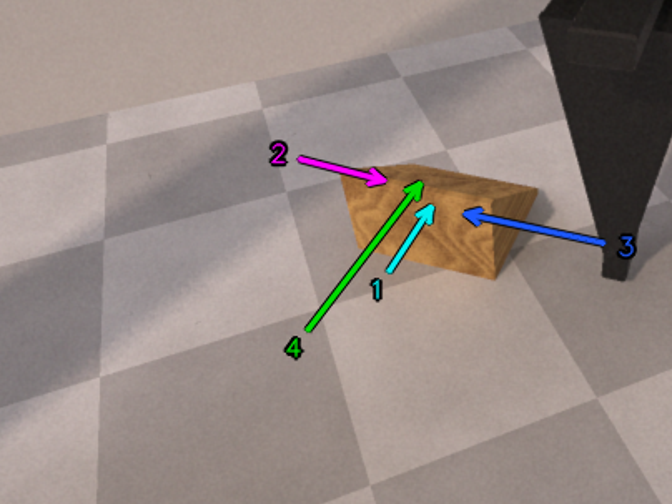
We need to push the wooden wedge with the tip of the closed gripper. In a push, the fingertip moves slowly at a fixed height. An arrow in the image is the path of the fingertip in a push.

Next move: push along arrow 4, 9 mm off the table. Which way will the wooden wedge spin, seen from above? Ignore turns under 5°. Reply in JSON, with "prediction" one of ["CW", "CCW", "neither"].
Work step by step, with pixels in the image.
The push goes from [308, 329] to [419, 184].
In the image, it goes mostly up.
The center of mass is at [441, 207].
The push's line passes left of the center of mass.
Pushing up, left of the center of mass, turns it clockwise.
Answer: {"prediction": "CW"}
